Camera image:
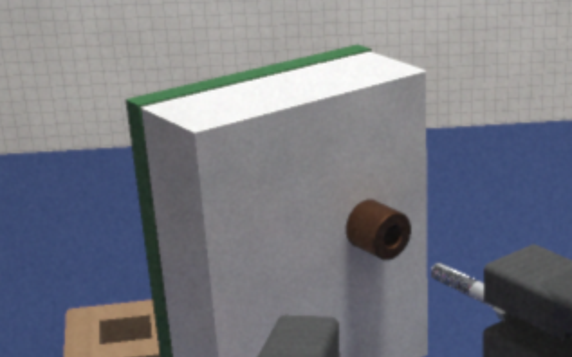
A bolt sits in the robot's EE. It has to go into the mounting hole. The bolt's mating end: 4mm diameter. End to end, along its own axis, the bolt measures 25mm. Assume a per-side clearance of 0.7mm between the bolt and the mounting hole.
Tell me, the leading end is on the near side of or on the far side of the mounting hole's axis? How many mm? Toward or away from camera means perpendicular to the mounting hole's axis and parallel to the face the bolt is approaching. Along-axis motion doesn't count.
2.3 mm to the near side
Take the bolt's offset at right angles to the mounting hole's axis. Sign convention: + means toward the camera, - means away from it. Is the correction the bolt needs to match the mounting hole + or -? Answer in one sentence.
The correction is -.
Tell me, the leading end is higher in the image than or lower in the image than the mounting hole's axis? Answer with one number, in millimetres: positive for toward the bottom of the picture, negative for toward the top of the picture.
2.8
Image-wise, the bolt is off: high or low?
Low
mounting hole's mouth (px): [393, 236]
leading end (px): [436, 270]
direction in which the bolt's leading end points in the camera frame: [-0.71, -0.35, 0.62]
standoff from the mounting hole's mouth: 19.4 mm
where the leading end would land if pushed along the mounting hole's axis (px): [382, 244]
